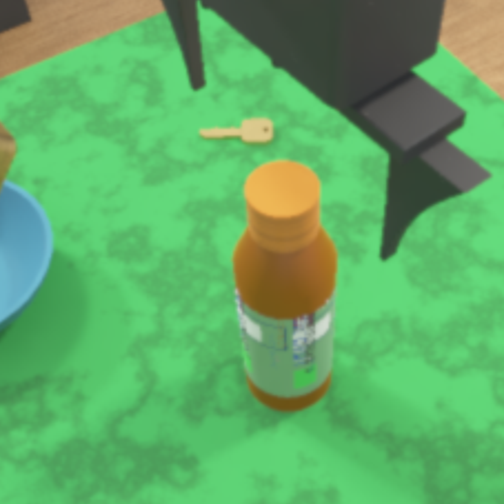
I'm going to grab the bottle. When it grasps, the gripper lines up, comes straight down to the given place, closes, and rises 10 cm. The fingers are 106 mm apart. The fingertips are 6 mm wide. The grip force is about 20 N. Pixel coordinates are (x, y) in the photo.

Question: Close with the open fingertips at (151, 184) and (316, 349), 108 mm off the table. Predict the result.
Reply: The fingers miss it, and close on air.
